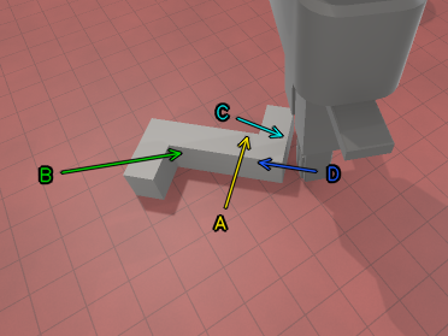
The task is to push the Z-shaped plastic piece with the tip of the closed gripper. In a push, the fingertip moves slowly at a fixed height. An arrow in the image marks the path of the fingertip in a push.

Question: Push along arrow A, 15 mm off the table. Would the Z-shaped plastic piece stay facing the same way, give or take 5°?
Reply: No.
